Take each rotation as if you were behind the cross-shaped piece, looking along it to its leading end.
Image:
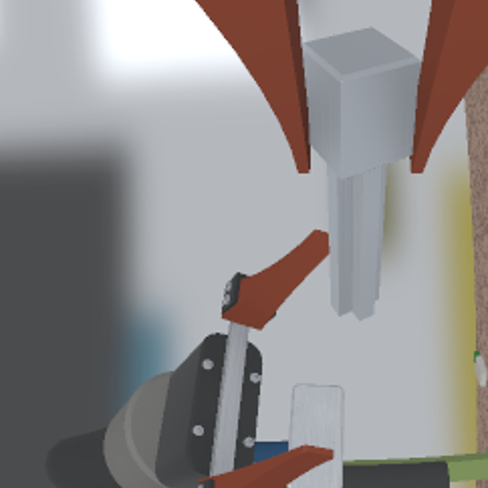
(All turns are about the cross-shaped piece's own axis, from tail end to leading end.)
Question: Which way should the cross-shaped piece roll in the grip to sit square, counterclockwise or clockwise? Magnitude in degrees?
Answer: 29° clockwise
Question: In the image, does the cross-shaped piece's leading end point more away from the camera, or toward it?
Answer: away
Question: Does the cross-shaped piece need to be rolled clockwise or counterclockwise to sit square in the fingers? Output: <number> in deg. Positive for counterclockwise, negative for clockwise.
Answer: -29
